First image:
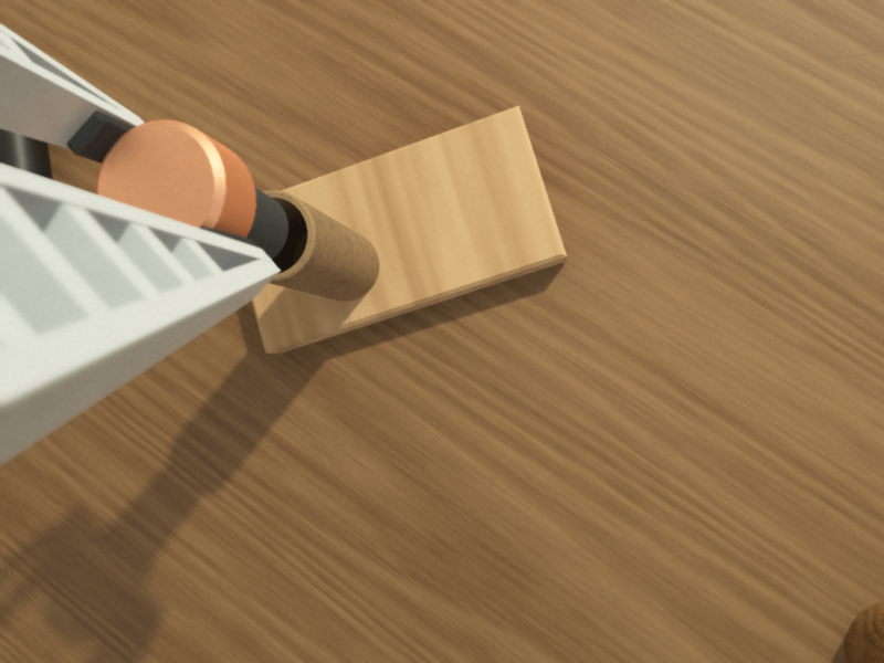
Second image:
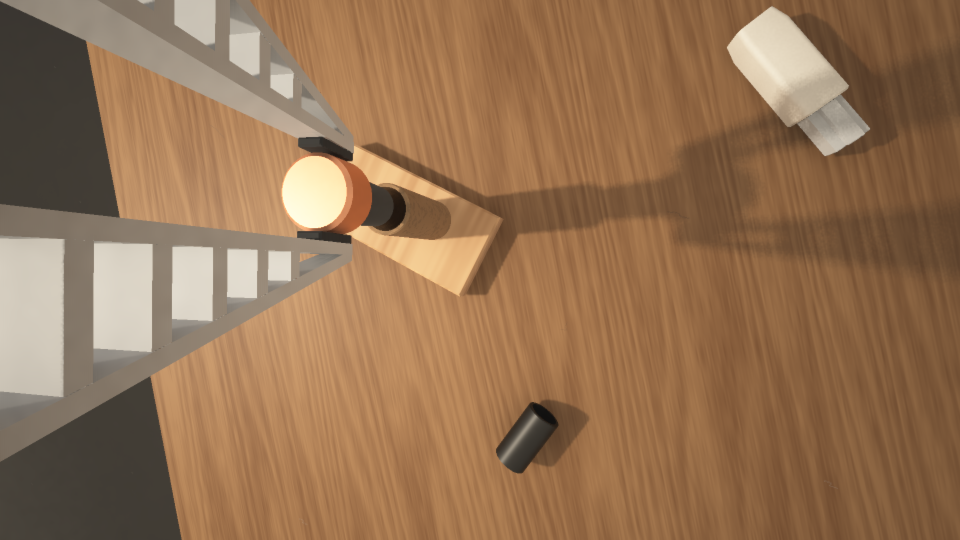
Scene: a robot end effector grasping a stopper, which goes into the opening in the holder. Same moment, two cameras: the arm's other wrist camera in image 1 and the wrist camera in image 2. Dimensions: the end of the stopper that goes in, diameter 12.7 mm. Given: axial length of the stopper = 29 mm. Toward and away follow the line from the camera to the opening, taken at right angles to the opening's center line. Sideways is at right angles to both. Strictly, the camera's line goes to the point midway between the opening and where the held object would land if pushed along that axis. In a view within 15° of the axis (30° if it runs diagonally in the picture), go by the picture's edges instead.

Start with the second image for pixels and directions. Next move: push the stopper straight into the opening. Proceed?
Yes. It's lined up and straight, so guide it straight in.
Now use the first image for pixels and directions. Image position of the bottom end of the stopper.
[254, 229]
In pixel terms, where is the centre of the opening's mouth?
[270, 235]
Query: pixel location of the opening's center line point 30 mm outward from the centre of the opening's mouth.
[181, 199]
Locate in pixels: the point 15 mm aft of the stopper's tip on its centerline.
[210, 210]
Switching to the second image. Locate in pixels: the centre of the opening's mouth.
[385, 208]
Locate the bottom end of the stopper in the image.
[374, 206]
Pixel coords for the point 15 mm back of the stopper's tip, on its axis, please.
[347, 199]
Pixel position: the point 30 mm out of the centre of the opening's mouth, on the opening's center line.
[330, 195]
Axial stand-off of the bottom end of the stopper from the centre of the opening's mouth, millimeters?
6.8 mm
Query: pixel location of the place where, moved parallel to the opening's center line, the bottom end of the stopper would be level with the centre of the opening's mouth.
[385, 208]
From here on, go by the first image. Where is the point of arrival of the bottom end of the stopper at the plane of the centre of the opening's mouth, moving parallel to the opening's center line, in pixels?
[271, 235]
